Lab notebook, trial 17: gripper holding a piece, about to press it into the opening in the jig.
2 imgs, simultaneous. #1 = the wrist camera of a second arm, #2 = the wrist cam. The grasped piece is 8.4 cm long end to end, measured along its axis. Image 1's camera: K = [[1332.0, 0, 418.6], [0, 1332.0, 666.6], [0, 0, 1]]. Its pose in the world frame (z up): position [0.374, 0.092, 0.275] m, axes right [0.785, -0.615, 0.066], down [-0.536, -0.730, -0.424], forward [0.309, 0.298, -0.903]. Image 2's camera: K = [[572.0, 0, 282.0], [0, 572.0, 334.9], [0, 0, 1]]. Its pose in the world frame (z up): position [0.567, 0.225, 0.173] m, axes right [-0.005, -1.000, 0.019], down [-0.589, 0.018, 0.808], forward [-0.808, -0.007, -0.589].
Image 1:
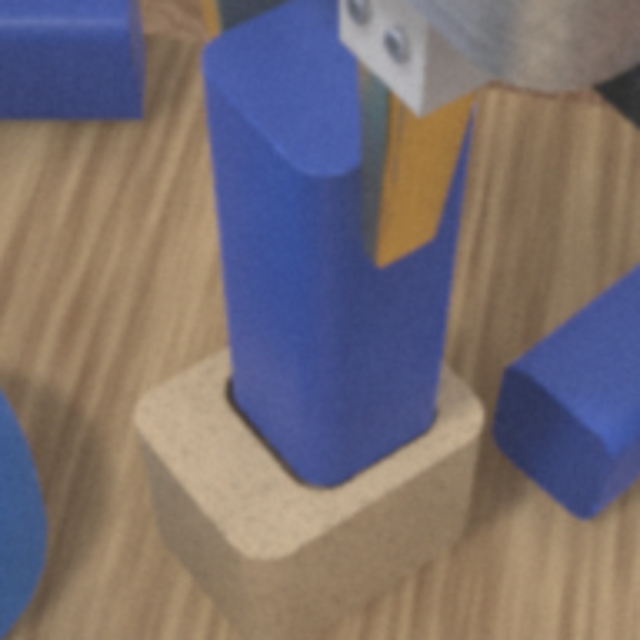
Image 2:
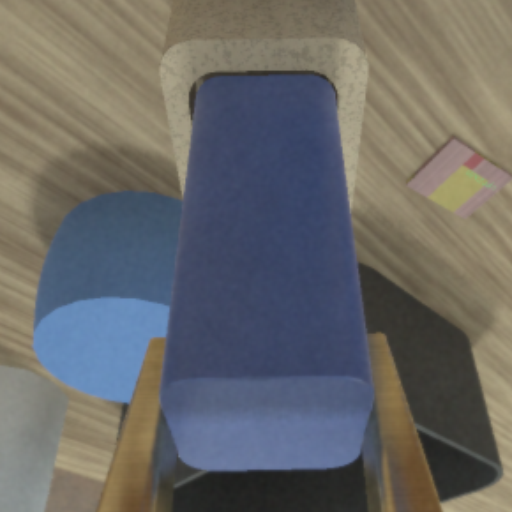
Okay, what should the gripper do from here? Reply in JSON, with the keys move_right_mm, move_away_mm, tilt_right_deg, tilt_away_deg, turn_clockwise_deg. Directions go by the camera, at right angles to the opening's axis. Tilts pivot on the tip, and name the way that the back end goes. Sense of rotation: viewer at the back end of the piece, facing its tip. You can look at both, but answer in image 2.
{"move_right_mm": -0.6, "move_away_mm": 0.4, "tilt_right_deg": 0, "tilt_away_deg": 0, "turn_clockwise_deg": 0}

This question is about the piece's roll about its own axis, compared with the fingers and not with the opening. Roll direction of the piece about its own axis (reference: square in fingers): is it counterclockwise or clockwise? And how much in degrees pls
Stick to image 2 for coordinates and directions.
0°
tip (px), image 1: [334, 401]
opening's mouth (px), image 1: [331, 400]
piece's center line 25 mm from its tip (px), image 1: [335, 323]
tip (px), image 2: [266, 137]
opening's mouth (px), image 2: [264, 138]
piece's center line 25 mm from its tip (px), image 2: [267, 202]
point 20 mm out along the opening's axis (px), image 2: [264, 189]
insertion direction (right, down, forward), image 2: [-0.02, -0.81, 0.59]
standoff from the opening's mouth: 0 mm
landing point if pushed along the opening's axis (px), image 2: [266, 137]
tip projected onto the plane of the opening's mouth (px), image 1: [334, 401]
